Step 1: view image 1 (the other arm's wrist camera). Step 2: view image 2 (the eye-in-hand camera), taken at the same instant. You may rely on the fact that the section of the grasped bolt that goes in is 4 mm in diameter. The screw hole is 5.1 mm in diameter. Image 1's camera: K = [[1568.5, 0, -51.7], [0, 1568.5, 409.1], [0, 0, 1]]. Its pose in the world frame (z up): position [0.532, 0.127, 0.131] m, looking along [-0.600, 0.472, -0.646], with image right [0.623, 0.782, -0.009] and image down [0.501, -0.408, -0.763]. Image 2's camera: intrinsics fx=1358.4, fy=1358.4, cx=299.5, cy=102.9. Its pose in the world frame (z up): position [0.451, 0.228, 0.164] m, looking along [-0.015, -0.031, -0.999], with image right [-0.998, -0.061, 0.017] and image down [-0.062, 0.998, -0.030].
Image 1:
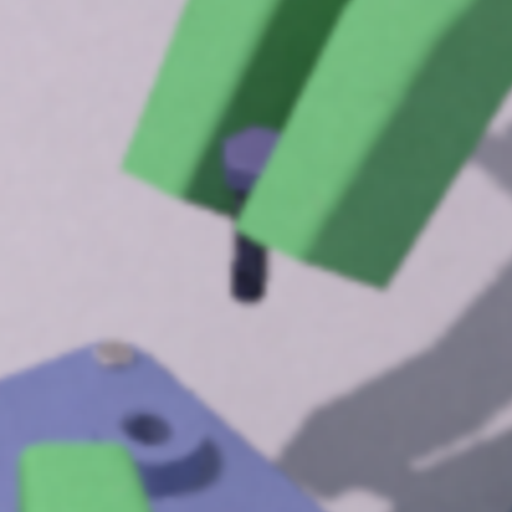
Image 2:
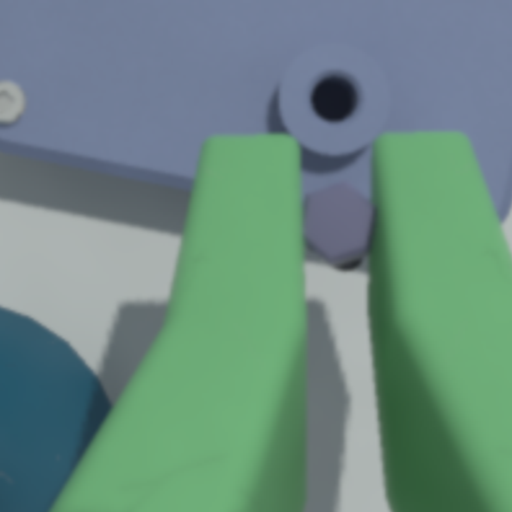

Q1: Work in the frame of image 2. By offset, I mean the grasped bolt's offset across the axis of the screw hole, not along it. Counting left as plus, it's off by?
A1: -0.7 mm
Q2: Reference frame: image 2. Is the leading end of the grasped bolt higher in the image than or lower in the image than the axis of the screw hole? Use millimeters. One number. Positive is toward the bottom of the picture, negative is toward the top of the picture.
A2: +15.5
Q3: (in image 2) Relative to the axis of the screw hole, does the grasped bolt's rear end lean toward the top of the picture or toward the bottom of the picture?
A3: up
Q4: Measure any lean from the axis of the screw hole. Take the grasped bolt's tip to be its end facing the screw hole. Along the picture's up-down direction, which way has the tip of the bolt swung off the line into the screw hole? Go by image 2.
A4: Downward
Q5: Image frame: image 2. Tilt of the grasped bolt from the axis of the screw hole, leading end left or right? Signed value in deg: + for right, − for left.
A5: +4.6
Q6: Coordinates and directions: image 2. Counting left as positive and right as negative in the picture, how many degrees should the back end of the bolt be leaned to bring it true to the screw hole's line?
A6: -4.6°
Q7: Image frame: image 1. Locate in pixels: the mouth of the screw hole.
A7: [149, 425]
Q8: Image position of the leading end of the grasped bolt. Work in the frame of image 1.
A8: [248, 292]
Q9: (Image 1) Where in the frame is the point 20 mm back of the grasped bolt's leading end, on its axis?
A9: [257, 155]
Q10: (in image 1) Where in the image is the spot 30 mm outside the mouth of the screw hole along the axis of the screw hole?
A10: [173, 187]
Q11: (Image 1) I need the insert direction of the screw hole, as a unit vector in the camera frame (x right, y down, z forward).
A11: [0.01, 0.76, 0.65]
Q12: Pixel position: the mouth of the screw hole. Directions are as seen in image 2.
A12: [334, 99]
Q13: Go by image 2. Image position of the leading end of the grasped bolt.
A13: [345, 252]
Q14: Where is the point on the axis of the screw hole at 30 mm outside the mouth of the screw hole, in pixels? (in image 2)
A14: [349, 87]
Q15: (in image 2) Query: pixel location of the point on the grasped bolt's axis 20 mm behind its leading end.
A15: [338, 223]
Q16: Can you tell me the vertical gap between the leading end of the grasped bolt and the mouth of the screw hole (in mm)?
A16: 9.6 mm
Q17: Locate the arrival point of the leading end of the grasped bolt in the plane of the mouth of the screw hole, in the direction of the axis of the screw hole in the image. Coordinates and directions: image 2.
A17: [340, 245]
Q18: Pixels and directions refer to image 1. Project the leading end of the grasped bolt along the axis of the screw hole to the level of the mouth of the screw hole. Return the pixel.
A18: [238, 361]
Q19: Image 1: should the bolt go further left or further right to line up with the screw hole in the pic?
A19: further left
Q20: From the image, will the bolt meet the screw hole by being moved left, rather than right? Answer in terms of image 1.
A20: Yes
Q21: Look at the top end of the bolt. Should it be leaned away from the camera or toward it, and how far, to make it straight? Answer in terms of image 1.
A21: Away from the camera, 12.1 degrees
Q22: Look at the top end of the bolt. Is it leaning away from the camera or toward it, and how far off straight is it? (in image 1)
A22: Toward the camera, 12.1 degrees
